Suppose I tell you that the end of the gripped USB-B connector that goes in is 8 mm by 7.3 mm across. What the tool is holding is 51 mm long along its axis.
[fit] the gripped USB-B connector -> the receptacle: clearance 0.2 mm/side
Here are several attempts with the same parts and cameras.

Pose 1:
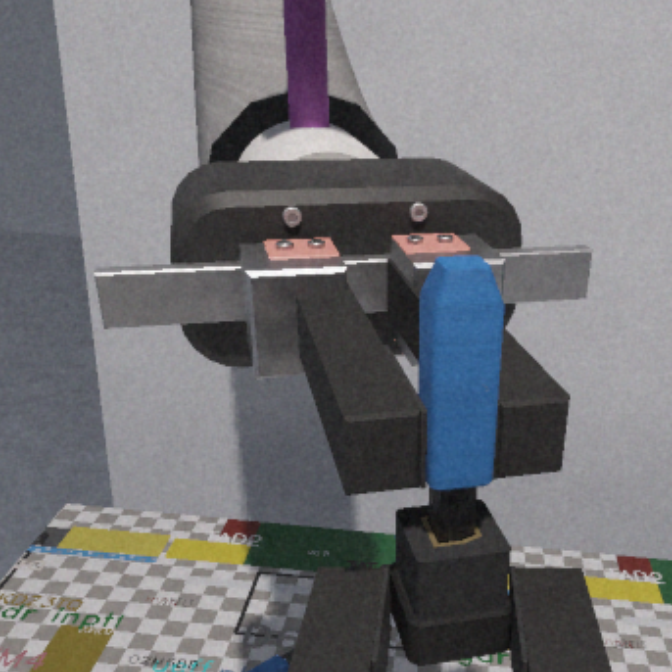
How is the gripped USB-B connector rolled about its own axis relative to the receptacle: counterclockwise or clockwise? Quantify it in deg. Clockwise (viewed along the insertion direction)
0 degrees
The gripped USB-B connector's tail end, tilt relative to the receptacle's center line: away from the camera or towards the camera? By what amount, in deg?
0 degrees
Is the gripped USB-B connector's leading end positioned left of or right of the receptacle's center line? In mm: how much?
0 mm
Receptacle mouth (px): (451, 528)

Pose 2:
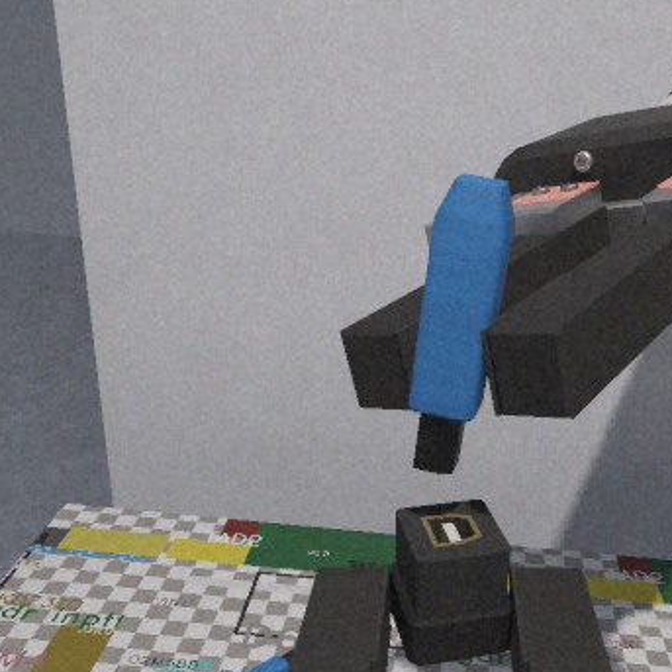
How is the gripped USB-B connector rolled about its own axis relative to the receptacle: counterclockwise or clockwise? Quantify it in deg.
Clockwise, 28 degrees
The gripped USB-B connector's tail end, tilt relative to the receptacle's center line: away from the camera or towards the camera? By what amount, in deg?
Away, 2 degrees
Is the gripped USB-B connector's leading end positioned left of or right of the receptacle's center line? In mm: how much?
Left, 3 mm
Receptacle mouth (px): (451, 528)

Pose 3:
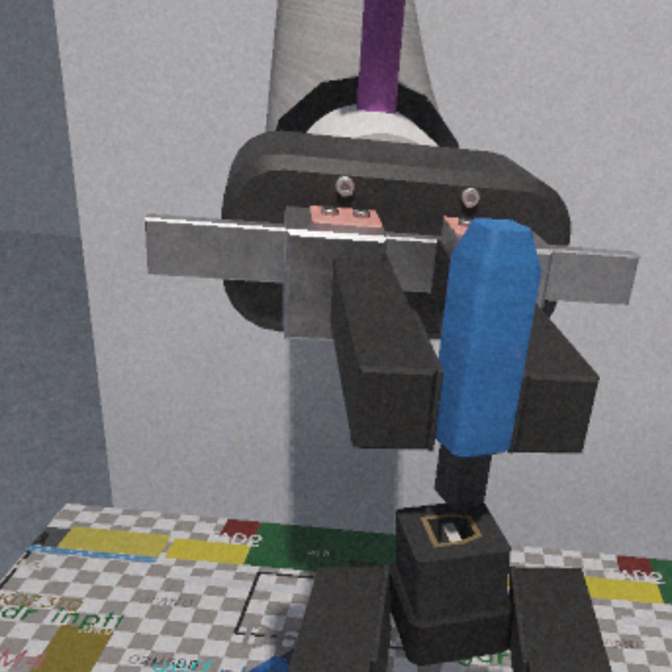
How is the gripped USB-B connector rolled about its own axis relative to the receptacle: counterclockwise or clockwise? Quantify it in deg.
Counterclockwise, 12 degrees
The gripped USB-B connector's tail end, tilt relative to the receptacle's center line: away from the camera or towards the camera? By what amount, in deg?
Away, 1 degree
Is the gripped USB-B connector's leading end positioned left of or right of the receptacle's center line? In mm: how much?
Right, 1 mm
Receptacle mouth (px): (451, 528)

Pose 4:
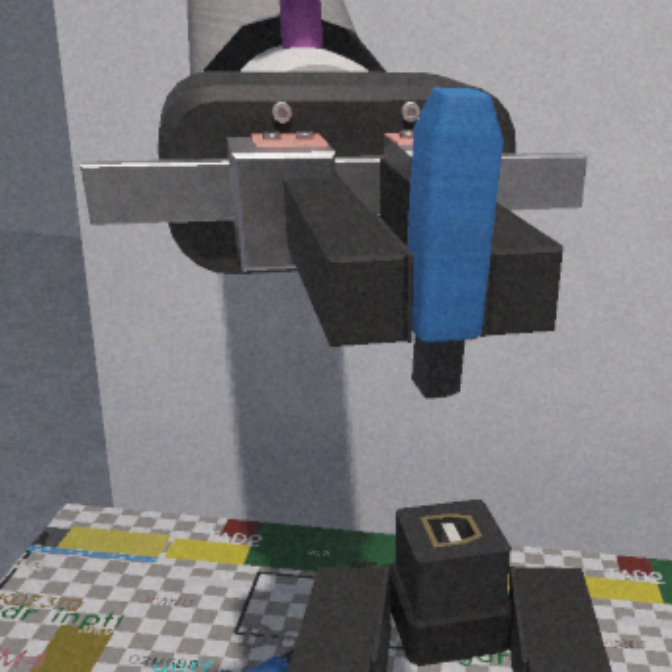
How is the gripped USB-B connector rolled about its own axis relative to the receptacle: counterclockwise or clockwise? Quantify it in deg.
Counterclockwise, 5 degrees
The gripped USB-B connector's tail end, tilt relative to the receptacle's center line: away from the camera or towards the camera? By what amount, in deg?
Towards, 3 degrees
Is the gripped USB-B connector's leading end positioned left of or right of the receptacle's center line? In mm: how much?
Left, 4 mm
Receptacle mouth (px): (451, 528)
